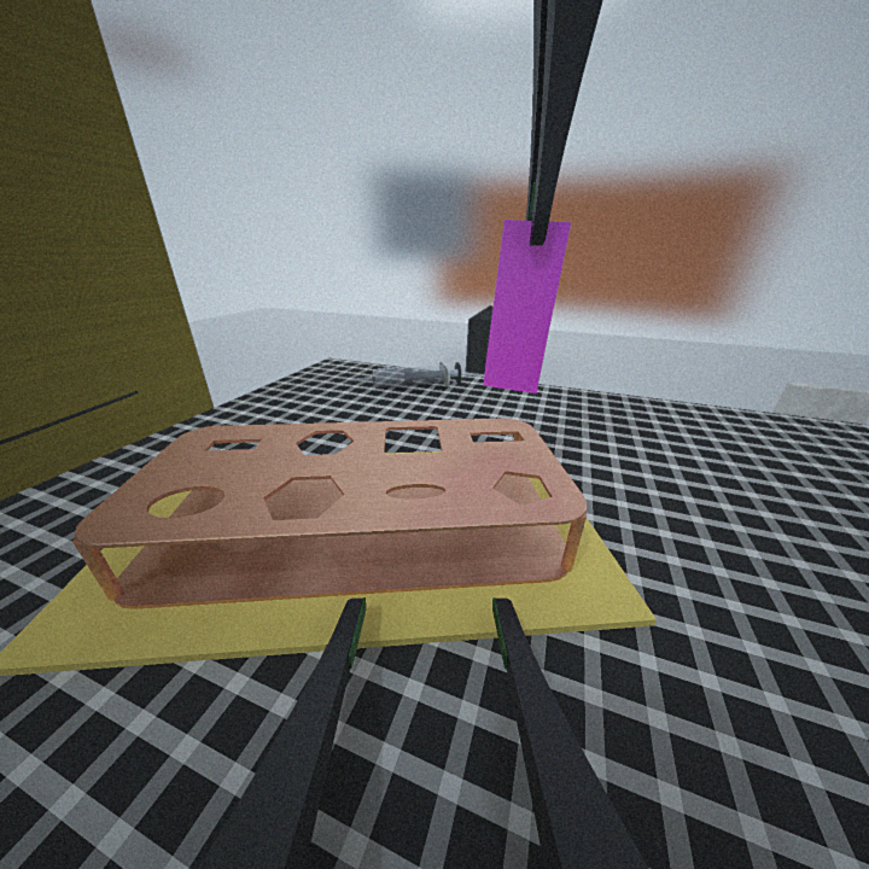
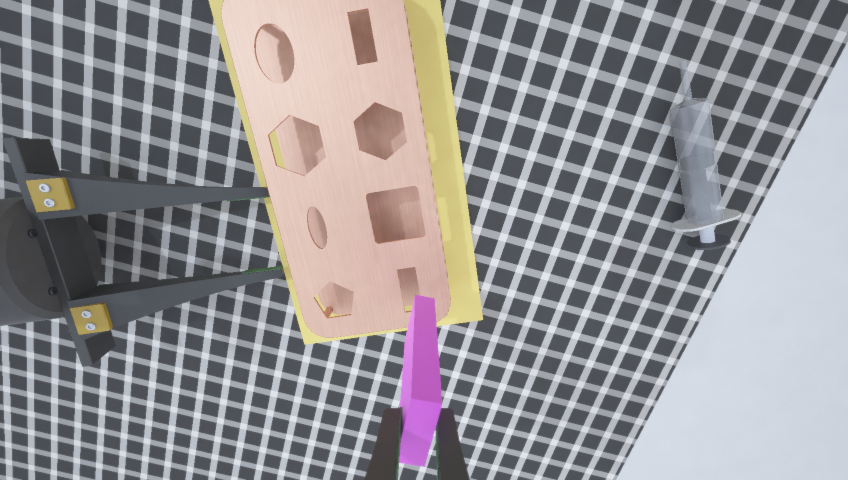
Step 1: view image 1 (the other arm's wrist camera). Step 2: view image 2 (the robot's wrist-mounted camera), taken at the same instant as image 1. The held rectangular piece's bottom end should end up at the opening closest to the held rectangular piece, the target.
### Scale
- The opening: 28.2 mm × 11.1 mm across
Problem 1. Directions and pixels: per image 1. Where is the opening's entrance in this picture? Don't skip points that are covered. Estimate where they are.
(496, 436)

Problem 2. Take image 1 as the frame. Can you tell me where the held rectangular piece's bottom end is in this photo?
(510, 386)

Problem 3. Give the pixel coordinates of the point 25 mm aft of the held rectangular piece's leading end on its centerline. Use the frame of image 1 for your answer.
(518, 338)

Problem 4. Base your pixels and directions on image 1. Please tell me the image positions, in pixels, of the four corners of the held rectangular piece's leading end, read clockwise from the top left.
(486, 379), (537, 387), (536, 393), (483, 385)

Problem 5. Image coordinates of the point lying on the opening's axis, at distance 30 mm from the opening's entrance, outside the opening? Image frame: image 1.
(502, 384)

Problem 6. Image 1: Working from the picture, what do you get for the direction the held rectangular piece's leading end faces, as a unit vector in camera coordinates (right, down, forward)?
[-0.06, 0.89, 0.45]

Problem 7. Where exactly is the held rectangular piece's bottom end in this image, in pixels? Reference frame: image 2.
(419, 319)

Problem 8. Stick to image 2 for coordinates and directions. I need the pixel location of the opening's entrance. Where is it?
(409, 290)

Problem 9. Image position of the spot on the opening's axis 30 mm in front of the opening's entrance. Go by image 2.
(406, 312)

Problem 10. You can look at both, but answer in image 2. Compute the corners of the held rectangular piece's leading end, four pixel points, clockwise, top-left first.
(415, 294), (434, 298), (423, 342), (404, 339)

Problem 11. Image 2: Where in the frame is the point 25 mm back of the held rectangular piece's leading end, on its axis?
(419, 346)

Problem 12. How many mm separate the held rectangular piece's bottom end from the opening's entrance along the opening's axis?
26.9 mm

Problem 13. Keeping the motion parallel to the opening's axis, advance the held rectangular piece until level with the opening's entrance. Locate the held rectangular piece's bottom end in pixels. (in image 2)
(420, 298)

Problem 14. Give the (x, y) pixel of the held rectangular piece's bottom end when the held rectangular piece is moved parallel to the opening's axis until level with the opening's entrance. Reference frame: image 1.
(505, 431)

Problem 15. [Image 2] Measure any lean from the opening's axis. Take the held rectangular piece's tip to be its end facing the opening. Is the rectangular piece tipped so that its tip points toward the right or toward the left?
Its tip points toward the left.

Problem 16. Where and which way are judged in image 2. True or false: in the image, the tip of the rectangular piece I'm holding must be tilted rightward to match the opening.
True

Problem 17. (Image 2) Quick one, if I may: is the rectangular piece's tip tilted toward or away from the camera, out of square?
Toward

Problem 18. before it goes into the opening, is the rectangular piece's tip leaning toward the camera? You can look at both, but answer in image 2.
yes

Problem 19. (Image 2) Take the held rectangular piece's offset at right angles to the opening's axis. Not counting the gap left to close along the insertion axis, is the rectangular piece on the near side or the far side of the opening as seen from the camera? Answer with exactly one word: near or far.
far

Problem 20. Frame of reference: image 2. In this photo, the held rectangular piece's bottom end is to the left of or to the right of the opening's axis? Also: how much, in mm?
7.1 mm right

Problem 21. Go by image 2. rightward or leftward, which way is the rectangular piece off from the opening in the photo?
rightward

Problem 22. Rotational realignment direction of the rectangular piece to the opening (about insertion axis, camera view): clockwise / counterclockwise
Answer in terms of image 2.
counterclockwise

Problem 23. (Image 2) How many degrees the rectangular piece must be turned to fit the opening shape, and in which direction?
21° counterclockwise

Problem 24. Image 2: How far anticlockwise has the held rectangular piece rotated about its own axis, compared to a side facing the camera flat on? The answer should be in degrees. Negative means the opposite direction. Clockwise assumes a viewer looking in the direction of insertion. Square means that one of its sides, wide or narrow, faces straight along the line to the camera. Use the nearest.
-11

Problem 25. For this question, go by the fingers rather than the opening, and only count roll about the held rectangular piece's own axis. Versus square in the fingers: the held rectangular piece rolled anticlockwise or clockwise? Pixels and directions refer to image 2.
clockwise
